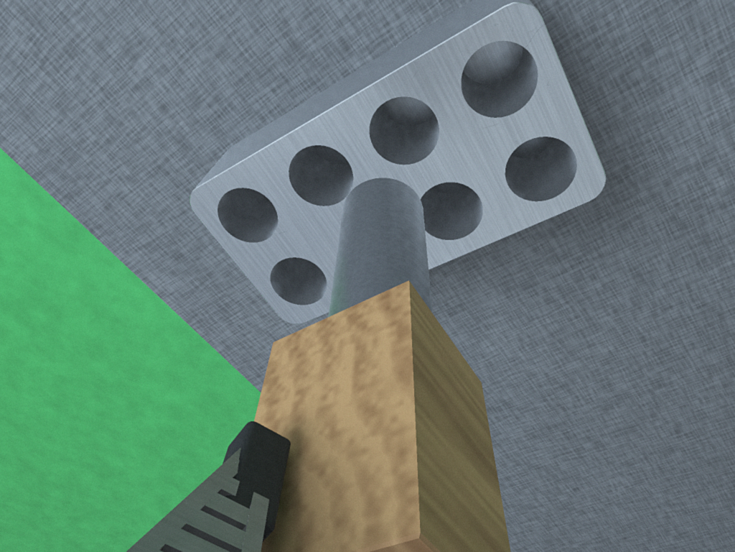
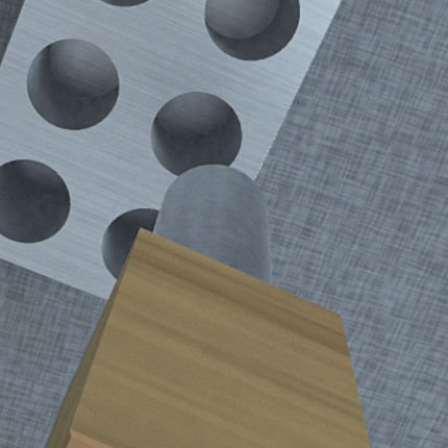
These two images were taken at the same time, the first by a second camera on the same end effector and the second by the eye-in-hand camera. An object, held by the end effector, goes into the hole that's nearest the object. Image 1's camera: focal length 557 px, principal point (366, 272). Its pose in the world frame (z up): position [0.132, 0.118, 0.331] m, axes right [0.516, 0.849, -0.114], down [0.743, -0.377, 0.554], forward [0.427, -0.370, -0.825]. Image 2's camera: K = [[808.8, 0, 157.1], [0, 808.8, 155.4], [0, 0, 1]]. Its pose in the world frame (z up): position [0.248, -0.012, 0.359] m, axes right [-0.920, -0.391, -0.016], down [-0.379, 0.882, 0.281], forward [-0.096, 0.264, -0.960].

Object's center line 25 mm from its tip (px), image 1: (382, 253)
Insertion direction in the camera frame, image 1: [0.11, -0.55, 0.82]
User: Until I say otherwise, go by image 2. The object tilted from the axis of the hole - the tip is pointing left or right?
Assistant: Right
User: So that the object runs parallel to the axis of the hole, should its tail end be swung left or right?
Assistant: Right
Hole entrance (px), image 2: (196, 136)
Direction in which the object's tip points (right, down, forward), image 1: [0.03, -0.60, 0.80]
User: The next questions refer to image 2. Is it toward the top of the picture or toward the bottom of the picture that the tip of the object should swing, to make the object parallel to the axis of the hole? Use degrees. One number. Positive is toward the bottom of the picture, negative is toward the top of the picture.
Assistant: 0
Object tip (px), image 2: (214, 215)
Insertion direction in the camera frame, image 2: [0.02, -0.28, 0.96]
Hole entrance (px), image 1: (403, 131)
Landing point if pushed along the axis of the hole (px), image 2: (202, 133)
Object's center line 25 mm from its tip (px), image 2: (209, 251)
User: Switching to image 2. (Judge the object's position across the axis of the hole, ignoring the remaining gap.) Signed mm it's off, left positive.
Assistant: -2.2 mm
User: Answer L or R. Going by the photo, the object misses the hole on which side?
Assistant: R
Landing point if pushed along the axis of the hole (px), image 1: (398, 130)
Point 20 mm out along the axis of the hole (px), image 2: (198, 151)
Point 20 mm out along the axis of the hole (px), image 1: (401, 146)
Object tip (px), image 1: (382, 214)
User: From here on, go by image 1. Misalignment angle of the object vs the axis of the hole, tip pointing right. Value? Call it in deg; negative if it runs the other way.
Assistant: -5
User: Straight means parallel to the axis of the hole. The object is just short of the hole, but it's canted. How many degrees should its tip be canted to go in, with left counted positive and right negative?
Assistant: -5°
